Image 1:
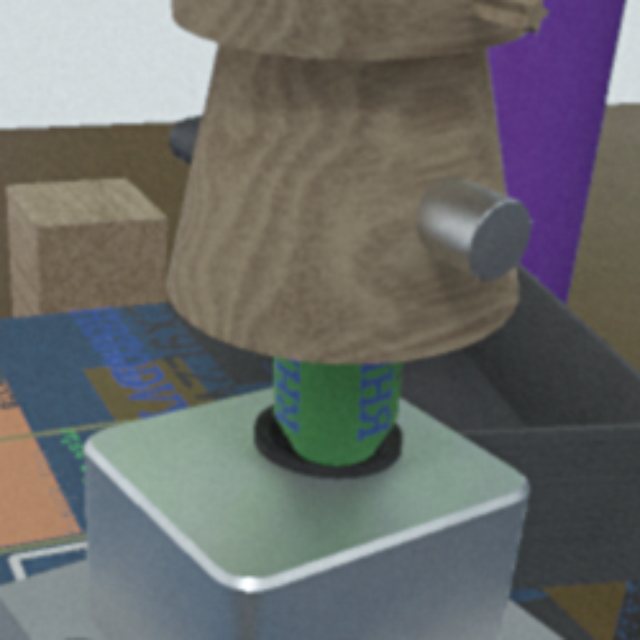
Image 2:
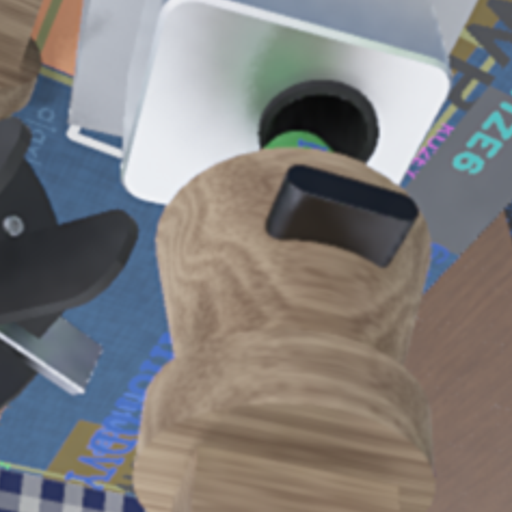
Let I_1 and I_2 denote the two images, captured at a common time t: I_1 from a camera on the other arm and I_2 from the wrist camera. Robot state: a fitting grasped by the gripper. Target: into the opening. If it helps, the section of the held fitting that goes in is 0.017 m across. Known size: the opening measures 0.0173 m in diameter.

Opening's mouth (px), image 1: (328, 429)
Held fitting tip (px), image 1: (334, 442)
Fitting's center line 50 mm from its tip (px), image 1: (349, 75)
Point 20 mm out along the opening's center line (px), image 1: (341, 298)
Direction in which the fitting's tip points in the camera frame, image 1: [0.00, 0.84, 0.55]
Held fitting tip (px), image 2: (298, 158)
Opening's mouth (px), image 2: (319, 138)
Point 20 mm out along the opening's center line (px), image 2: (329, 217)
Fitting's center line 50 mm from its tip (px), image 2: (288, 382)
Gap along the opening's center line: 1 mm
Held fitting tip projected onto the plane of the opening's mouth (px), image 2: (297, 155)
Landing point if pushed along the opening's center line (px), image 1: (334, 447)
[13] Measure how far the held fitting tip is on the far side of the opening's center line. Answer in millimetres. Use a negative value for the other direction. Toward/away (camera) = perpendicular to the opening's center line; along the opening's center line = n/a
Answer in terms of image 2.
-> +3
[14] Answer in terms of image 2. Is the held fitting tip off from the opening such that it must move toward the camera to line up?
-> Yes
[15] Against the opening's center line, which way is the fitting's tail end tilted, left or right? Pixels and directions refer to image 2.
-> Left
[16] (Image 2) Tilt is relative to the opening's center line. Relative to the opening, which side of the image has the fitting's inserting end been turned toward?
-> Right
